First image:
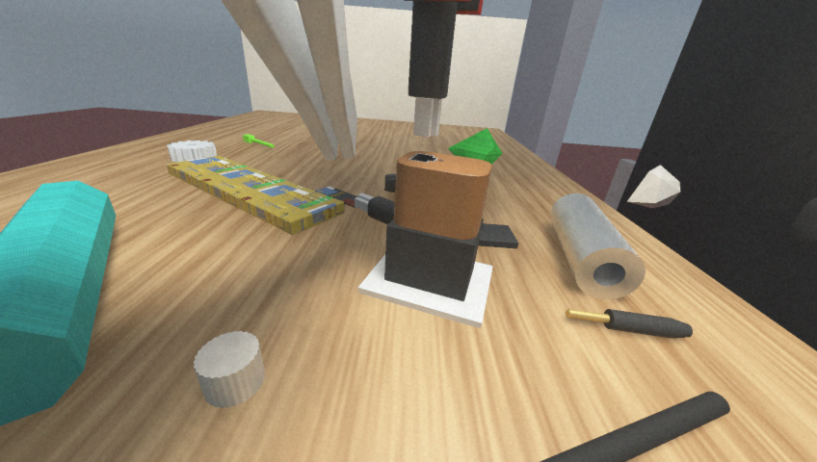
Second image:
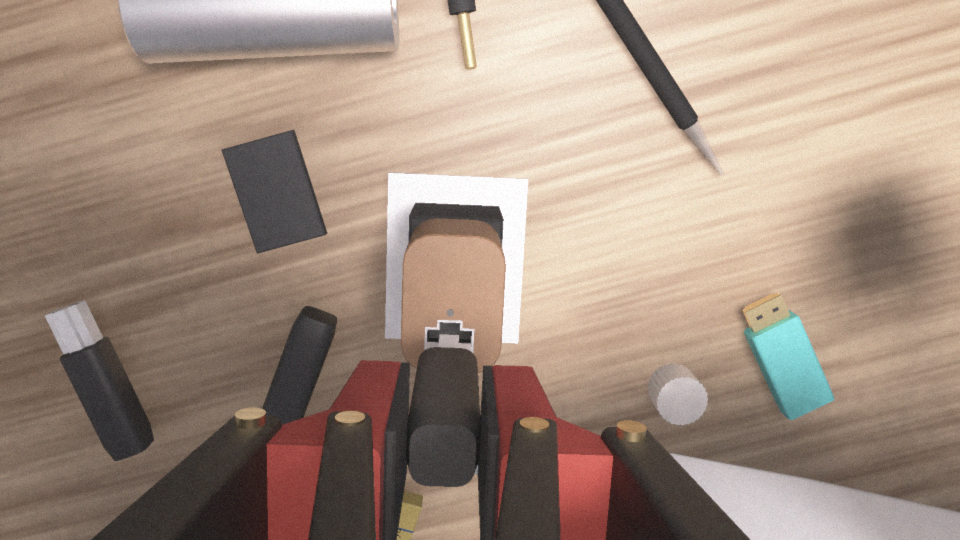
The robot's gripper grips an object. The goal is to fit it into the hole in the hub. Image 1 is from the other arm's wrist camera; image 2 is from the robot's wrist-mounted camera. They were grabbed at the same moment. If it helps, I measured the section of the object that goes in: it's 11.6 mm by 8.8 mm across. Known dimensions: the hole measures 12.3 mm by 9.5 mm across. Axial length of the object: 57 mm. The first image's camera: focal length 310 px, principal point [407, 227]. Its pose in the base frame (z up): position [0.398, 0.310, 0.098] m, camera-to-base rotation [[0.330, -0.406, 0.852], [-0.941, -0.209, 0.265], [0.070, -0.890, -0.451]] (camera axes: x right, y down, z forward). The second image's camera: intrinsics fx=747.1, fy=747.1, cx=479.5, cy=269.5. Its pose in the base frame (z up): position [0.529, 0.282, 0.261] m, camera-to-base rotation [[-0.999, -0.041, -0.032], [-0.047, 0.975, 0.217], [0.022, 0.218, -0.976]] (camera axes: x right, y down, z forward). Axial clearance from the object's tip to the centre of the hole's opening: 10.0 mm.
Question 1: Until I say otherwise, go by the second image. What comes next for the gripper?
It's lined up and straight, so slide it straight in.
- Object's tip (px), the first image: [424, 134]
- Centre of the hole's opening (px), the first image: [422, 157]
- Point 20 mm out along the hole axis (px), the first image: [426, 110]
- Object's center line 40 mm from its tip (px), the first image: [433, 24]
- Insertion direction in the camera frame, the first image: [-0.07, 0.89, 0.45]
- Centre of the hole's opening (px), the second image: [449, 342]
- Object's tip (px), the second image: [448, 354]
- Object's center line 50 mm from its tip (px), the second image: [443, 440]
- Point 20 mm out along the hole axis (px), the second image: [447, 367]
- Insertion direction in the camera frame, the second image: [-0.02, -0.22, 0.98]
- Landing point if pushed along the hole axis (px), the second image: [449, 342]
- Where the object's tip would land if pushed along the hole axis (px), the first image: [422, 157]
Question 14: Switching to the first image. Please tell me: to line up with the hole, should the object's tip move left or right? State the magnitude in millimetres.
Left, 0.1 mm
